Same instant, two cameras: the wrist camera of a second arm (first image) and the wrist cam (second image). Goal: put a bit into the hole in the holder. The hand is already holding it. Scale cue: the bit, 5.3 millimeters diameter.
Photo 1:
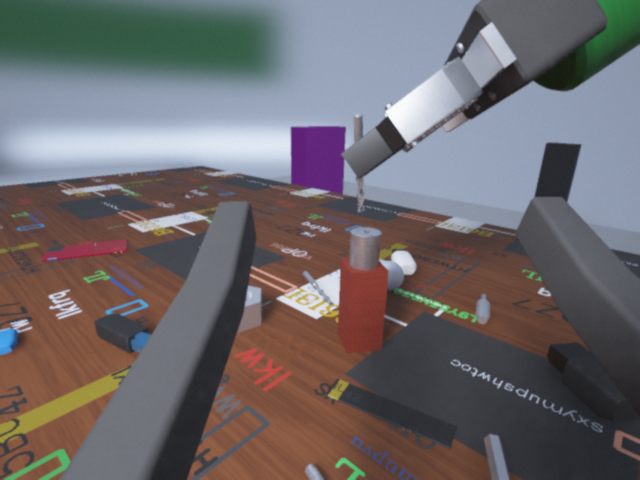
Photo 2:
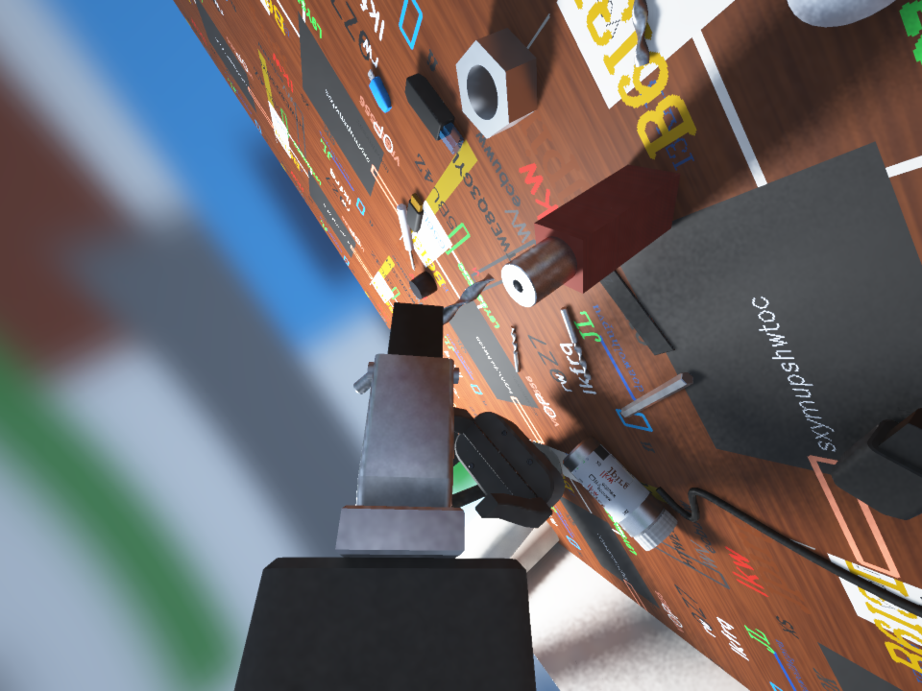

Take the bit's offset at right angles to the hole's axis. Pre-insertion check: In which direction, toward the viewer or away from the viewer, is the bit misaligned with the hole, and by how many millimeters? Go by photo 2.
Toward the viewer, 6.9 mm
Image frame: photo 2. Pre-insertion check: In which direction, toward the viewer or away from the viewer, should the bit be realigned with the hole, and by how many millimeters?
Away from the viewer, 6.9 mm
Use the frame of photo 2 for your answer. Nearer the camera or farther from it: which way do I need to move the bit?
Farther from it.
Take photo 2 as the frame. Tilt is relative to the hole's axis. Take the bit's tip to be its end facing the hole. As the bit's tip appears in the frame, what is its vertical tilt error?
Tip tilted up
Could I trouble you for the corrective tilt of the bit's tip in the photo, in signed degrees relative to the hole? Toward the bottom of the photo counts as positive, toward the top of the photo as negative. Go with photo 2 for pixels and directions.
+6°
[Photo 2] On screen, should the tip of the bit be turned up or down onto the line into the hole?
down
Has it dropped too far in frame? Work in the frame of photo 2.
No
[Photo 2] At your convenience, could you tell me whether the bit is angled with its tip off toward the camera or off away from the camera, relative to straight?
Toward
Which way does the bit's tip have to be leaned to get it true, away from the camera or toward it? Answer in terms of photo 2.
Away
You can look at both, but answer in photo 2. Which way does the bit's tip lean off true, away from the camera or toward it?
Toward
